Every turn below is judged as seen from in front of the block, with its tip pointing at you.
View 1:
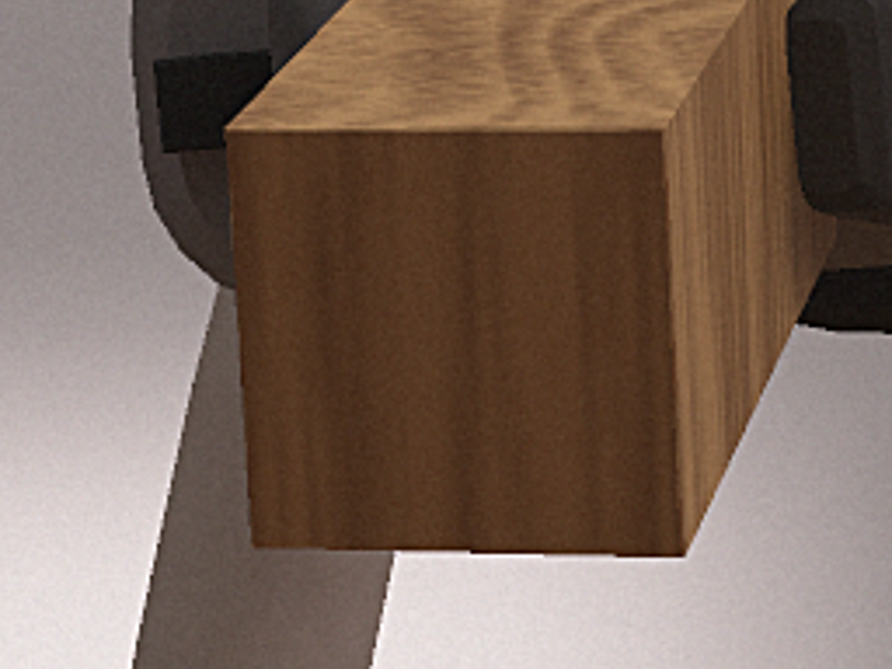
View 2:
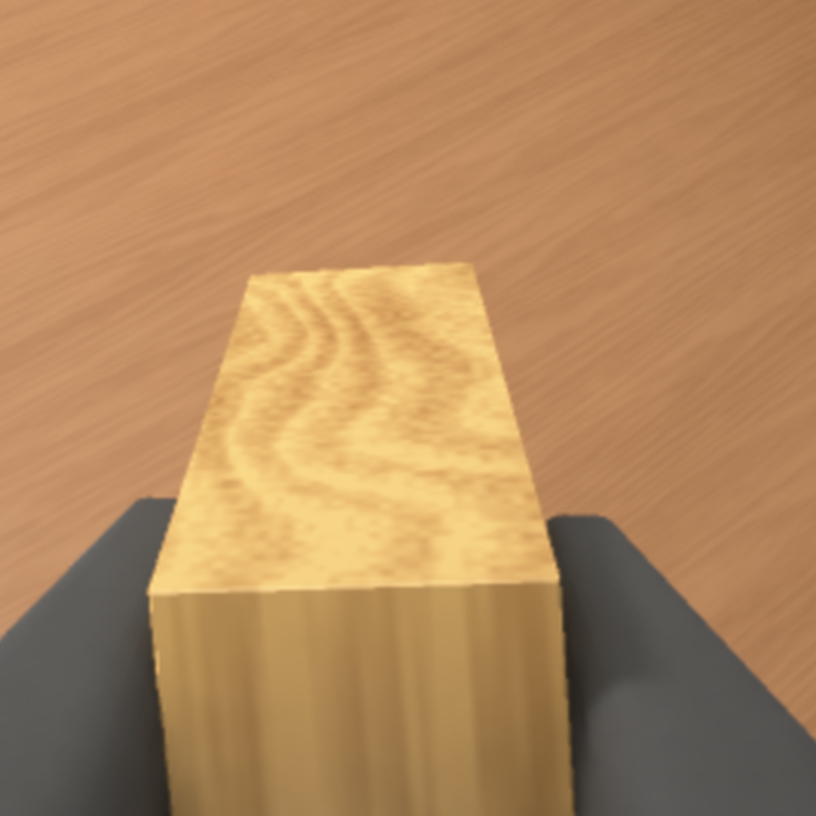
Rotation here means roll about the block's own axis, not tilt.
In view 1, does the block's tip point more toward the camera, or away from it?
toward
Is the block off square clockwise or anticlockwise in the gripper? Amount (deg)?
5 degrees clockwise
